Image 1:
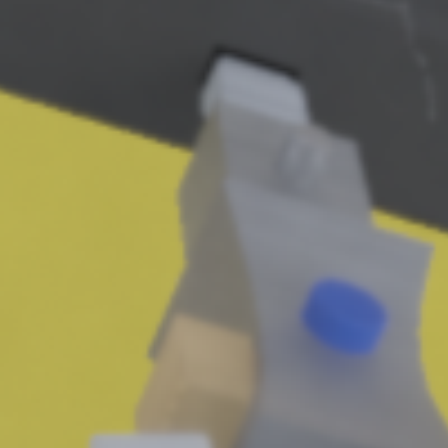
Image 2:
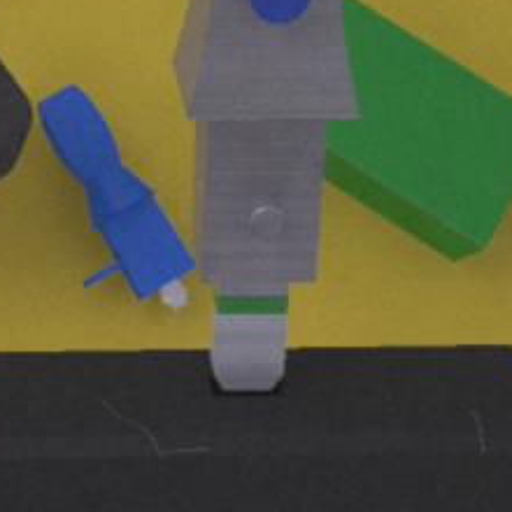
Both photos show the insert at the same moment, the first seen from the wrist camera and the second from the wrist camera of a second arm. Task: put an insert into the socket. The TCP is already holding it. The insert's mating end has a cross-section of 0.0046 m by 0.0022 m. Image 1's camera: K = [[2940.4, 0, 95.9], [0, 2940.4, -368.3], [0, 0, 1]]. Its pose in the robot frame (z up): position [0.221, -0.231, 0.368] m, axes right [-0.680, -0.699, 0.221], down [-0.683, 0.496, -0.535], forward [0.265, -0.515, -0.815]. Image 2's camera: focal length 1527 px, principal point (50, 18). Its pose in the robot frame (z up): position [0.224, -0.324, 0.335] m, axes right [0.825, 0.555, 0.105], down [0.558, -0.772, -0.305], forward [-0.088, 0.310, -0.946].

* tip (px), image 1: (249, 80)
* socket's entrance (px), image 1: (249, 77)
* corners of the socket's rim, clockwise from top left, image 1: (215, 43), (301, 71), (283, 111), (198, 84)
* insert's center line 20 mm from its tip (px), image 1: (286, 284)
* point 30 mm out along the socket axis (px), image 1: (311, 405)
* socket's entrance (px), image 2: (245, 385)
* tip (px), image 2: (245, 382)
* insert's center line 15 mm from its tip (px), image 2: (256, 180)
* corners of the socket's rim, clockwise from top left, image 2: (207, 375), (278, 374), (284, 395), (212, 396)
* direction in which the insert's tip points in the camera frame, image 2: [0.00, 0.94, 0.34]
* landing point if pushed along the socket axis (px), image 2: (245, 384)
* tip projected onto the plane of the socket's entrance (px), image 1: (249, 79)
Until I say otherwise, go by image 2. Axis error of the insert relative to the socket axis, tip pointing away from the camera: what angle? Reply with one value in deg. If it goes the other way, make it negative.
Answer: 0
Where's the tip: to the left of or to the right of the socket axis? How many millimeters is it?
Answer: 0.0 mm
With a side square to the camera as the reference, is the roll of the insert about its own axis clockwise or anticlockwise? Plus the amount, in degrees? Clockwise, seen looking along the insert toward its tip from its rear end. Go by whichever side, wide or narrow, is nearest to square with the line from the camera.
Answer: 10 deg anticlockwise
